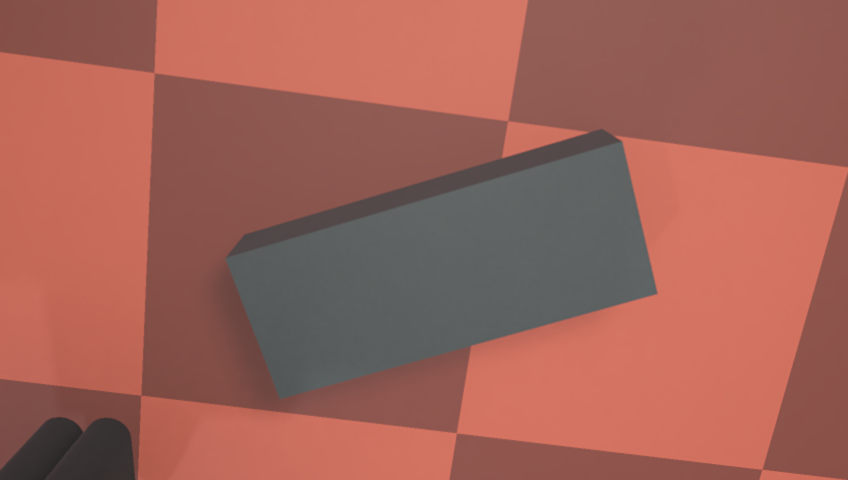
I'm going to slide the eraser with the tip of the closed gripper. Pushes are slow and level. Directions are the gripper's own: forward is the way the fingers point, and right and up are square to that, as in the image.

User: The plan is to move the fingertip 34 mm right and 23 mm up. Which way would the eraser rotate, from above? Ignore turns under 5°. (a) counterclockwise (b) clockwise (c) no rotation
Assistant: c

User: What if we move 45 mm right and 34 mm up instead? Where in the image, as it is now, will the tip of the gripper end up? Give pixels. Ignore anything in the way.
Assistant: (371, 281)

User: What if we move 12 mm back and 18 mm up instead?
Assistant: (47, 415)
